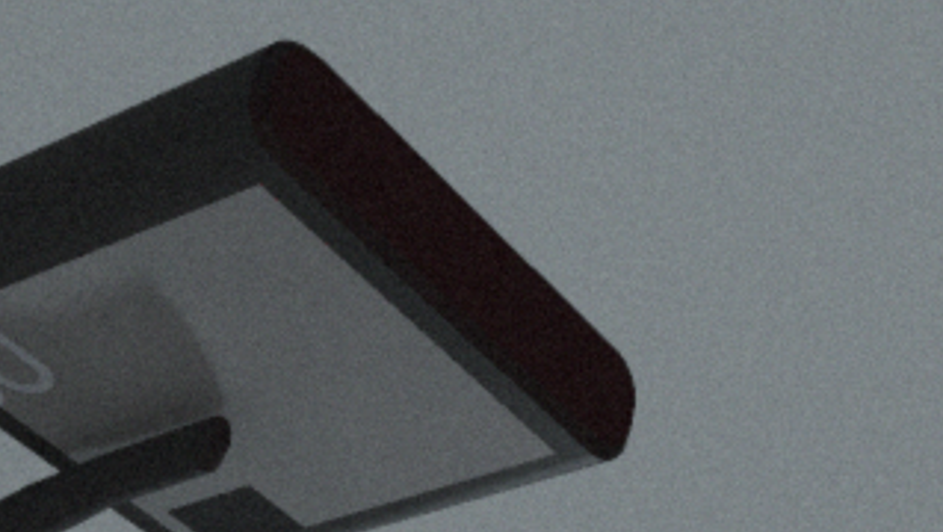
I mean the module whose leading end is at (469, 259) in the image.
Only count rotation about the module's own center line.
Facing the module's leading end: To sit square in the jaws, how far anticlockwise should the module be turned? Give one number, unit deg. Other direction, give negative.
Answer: 19.3
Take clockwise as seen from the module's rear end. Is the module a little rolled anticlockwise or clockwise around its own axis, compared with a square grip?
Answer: anticlockwise
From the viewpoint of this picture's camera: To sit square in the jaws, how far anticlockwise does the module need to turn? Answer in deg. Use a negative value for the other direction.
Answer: 19.3
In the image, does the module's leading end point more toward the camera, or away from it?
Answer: toward
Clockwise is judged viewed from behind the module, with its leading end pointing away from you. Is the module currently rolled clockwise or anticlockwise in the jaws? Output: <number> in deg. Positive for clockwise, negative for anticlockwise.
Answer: -19.3
